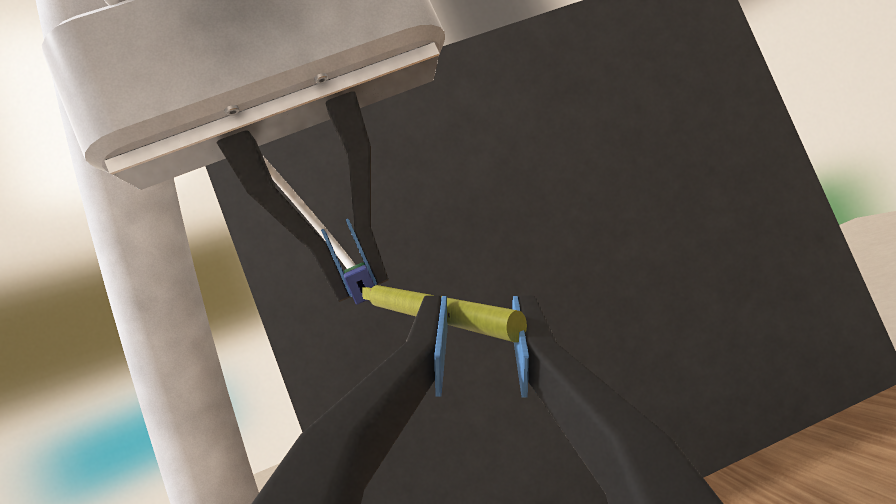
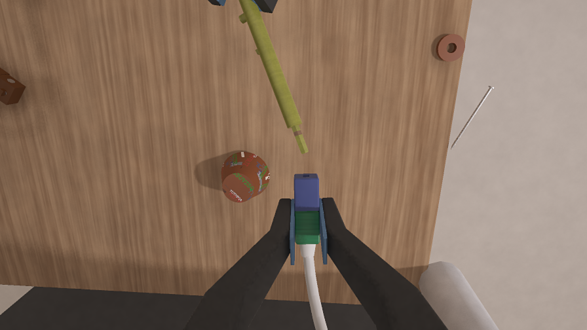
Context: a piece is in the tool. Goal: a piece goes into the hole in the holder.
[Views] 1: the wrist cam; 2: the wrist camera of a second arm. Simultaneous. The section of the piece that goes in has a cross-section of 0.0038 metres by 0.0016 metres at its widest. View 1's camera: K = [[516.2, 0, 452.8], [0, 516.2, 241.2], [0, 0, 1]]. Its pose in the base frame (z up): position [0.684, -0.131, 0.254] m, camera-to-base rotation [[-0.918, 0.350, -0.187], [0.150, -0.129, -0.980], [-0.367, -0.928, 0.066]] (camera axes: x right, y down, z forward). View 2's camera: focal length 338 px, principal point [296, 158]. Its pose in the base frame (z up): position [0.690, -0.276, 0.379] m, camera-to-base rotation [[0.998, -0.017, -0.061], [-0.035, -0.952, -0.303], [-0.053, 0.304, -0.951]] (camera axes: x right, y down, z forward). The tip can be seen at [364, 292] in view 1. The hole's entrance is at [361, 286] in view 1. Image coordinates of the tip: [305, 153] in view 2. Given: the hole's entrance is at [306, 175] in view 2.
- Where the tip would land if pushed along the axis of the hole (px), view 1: [363, 289]

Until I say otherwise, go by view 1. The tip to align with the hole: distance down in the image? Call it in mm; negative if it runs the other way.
-1.1

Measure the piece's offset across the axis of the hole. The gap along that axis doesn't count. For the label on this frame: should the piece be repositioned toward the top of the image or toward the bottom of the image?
Top
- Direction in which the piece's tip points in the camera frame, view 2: [0.36, 0.93, 0.01]

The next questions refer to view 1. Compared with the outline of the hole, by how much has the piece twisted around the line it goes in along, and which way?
Clockwise, 20°.

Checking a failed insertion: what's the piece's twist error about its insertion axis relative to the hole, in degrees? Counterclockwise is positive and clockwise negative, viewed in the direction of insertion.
-20°
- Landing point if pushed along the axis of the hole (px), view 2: [305, 175]
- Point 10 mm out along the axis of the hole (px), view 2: [305, 148]
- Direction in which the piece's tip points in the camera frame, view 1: [-0.54, 0.00, 0.84]
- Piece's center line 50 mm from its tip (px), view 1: [440, 309]
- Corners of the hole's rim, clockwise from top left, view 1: [356, 282], [361, 279], [366, 290], [361, 293]

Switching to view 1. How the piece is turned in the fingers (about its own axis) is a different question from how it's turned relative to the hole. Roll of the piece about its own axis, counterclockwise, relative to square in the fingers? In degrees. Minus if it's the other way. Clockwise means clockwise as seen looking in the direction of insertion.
3
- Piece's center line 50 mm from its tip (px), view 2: [256, 24]

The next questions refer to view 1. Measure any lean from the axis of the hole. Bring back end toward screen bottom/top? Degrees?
Toward screen bottom, 2°
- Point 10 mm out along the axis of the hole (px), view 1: [362, 290]
